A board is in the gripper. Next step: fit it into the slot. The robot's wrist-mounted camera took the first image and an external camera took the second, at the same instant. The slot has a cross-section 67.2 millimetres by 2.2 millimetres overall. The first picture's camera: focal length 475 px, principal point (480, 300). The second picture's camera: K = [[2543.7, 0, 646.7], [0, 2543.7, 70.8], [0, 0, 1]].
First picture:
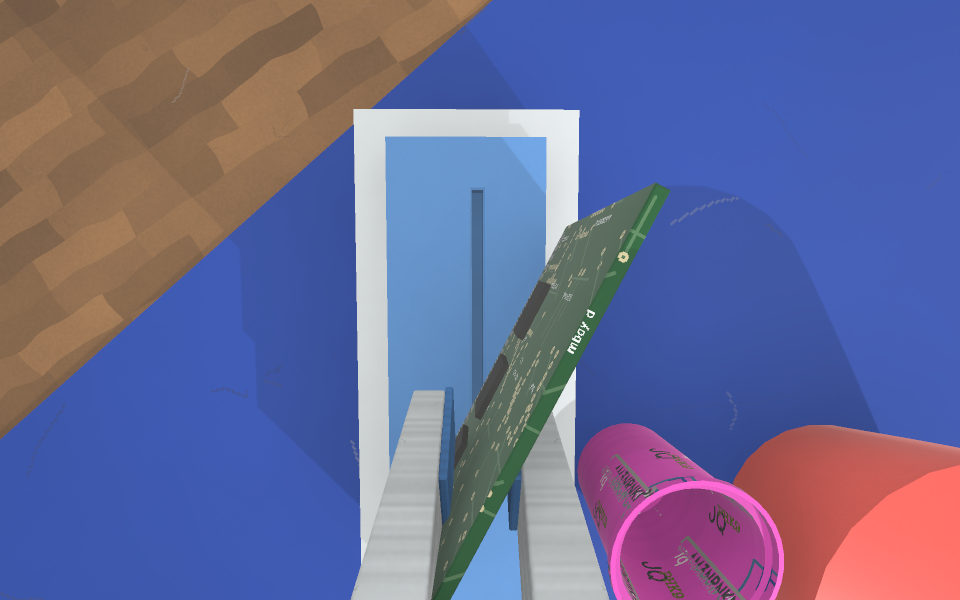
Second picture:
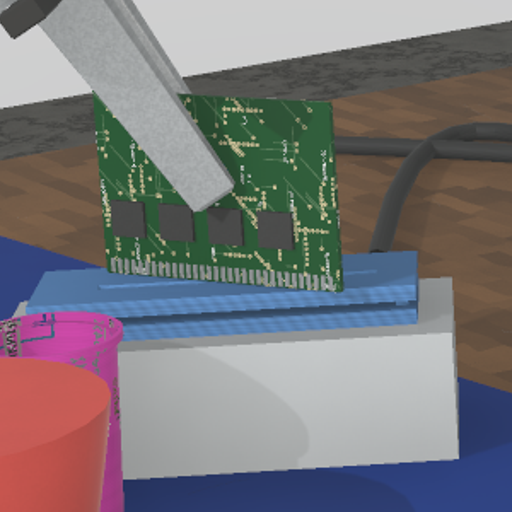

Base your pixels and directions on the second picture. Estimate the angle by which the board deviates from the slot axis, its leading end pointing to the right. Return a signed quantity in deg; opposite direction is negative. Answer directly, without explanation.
0

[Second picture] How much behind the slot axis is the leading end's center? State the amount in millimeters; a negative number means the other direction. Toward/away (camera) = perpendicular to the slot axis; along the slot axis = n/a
-2

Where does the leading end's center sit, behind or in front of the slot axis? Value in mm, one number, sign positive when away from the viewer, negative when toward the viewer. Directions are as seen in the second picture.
-2

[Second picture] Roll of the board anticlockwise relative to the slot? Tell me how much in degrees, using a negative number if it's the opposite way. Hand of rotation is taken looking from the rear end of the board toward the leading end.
-27

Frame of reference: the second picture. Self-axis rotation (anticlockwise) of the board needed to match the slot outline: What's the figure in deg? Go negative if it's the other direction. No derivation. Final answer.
27

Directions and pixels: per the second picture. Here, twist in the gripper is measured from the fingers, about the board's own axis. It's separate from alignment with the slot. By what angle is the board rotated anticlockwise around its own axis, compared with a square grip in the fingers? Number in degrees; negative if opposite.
-27

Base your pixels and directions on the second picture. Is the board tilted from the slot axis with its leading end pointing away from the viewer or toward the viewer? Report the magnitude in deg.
1° toward
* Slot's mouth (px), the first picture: (477, 364)
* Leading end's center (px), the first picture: (489, 381)
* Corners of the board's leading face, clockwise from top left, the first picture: (563, 232), (570, 236), (417, 525), (410, 521)
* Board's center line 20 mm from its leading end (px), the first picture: (491, 413)
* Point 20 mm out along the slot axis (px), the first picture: (478, 390)
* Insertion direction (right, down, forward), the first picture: [-0.01, -0.07, 1.00]
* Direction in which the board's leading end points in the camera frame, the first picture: [0.00, -0.06, 1.00]
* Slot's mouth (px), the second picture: (238, 279)
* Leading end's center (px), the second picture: (223, 281)
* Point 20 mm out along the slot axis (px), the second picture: (232, 200)
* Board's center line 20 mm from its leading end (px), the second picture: (217, 202)
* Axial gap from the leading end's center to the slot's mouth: 0 mm
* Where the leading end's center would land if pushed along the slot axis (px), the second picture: (223, 283)
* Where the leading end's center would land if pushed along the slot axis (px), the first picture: (489, 381)

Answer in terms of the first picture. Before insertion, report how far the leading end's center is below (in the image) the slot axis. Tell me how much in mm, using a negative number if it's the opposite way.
3

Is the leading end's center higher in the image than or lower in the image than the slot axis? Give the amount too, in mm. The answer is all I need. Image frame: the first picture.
3 mm lower
